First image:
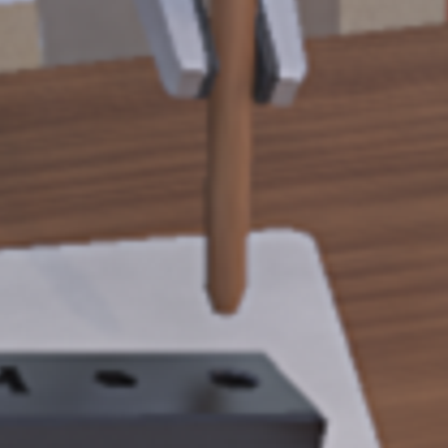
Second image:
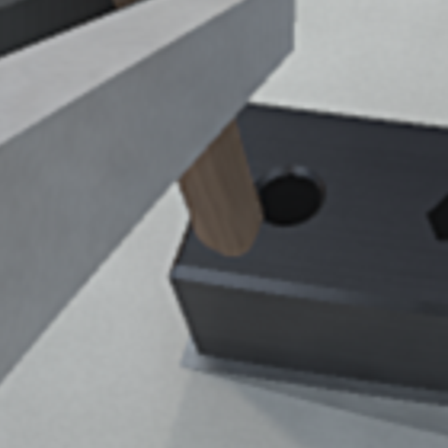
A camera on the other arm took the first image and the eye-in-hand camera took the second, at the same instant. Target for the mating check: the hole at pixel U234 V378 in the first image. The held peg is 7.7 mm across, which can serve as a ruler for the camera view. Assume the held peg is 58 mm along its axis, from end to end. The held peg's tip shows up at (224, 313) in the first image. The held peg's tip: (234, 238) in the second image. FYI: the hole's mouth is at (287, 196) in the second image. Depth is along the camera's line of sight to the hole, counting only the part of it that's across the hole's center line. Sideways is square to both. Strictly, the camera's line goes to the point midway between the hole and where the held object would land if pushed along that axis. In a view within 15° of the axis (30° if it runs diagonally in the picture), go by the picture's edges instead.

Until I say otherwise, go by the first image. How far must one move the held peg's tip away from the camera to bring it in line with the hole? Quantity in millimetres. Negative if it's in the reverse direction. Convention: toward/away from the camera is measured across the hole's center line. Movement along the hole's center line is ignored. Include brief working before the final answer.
The first image: leading end at (224, 313), hole at (234, 378)
The second image: leading end at (234, 238), hole at (287, 196)
Let g be the gap along the axis, d the offset away from the first image's camera, and s the offset to the right in the first image
s ≈ -3.4 mm
In the first image it looks 11.3 mm out along the axis: 0.93 g + 0.37 d = 11.3
In the second image it looks -7.1 mm across the axis (right is positive): -0.77 d - 0.64 s = -7.1
Solving: g = 7.4 mm, d = 12.0 mm
=> -12.0

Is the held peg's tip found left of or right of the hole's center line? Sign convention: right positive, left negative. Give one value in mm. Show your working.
Leading end at (224, 313), hole at (234, 378)
Gap along the axis ≈ 7.3 mm
Pushed straight in, it lands at (218, 351)
Its miss has a component of 19.4 px left
Scale that way ≈ 5.7 px/mm
Offset = 19.4 / 5.7 = 3.4 mm
=> -3.4

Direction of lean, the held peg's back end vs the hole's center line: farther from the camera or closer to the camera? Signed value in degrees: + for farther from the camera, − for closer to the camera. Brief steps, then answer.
If it were straight, the held peg would be seen about 71° from end-on
It's seen about 77° from end-on
Its back end leans 77 - 71 = 6° farther from the camera, so its leading end points closer to the camera
=> +6

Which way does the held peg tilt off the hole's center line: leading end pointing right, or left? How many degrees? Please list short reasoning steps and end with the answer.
Leading end at (224, 313)
50 mm back along its center line: (231, 20)
If it were straight, that would be at (269, 26)
The difference has a component of 38.6 px left
At about 6.05 px/mm, that's 38.6 / 6.05 = 6.4 mm
Its back end leans asin(6.4 / 50) = 7° that way, so its leading end points right
=> Right, 7 degrees
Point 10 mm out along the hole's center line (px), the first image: (242, 324)
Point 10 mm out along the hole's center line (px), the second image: (273, 141)
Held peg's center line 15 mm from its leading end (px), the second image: (211, 170)
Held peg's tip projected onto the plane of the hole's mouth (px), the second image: (246, 277)

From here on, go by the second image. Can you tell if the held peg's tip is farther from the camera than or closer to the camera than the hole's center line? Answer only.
Closer

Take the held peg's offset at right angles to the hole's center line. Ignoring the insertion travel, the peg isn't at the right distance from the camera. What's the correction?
Move it farther from the camera.
